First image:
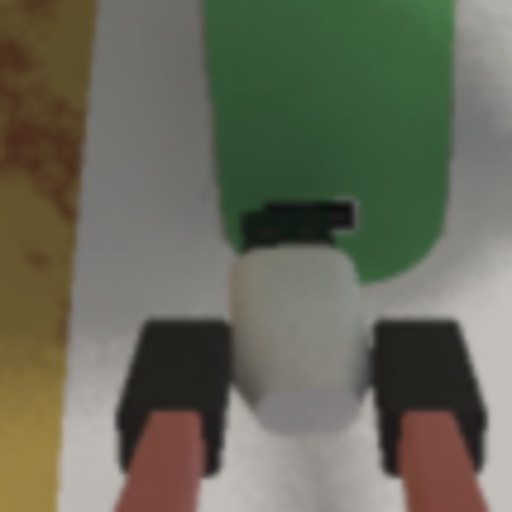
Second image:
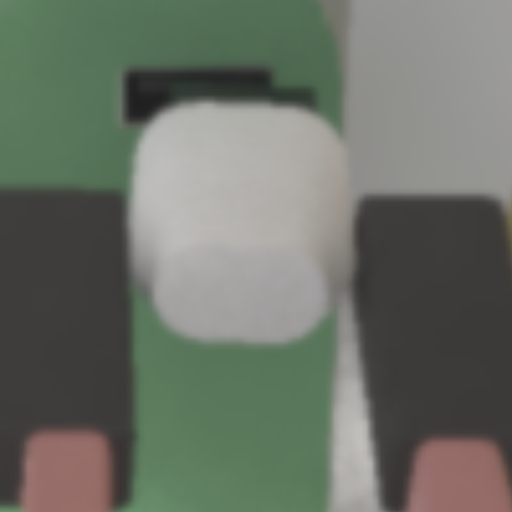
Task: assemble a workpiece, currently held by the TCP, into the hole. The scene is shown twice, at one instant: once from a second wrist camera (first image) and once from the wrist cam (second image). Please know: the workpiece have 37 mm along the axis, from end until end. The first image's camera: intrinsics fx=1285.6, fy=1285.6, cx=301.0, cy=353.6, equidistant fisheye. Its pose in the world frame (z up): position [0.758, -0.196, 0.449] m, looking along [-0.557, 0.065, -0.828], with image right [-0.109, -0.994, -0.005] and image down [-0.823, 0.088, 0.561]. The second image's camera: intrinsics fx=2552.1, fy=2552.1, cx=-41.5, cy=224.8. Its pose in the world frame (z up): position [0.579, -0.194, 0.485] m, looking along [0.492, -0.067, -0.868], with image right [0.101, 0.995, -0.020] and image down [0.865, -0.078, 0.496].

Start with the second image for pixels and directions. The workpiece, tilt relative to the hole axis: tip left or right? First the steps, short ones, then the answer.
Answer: Tip at (241, 109)
30 mm back along its center line: (240, 253)
If it were straight, that would be at (275, 237)
The difference has a component of 38.1 px left
At about 13.99 px/mm, that's 38.1 / 13.99 = 2.7 mm
Its back end leans asin(2.7 / 30) = 5° that way, so its tip points right
Final answer: Right
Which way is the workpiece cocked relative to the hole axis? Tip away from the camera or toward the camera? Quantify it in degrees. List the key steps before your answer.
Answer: If it were straight, the workpiece would be seen about 18° from end-on
It's seen about 20° from end-on
Its back end leans 20 - 18 = 2° away from the camera, so its tip points toward the camera
Final answer: Toward, 2 deg
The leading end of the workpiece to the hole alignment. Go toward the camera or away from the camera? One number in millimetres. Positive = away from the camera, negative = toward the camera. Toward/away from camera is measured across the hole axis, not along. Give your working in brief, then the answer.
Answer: The second image: tip at (241, 109), hole at (196, 96)
The first image: tip at (284, 222), hole at (311, 216)
Let g be the gap along the axis, d the offset away from the second image's camera, and s the offset to the right in the second image
s ≈ 3.4 mm
In the second image it looks 1.8 mm out along the axis: 0.31 g + 0.95 d - 0.02 s = 1.8
In the first image it looks 0.9 mm out along the axis: 0.61 g - 0.77 d + 0.2 s = 0.9
Solving: g = 2.0 mm, d = 1.3 mm
Final answer: -1.3
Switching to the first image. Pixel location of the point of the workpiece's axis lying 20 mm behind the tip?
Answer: (296, 315)
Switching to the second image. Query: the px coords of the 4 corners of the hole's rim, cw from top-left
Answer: (123, 69), (271, 68), (269, 122), (123, 124)
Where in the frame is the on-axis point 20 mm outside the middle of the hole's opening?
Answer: (213, 175)
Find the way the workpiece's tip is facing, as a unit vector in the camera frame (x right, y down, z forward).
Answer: [0.11, -0.39, 0.92]
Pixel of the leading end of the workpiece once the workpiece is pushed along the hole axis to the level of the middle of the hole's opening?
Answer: (239, 101)
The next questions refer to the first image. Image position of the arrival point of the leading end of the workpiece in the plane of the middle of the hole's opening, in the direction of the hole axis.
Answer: (284, 213)
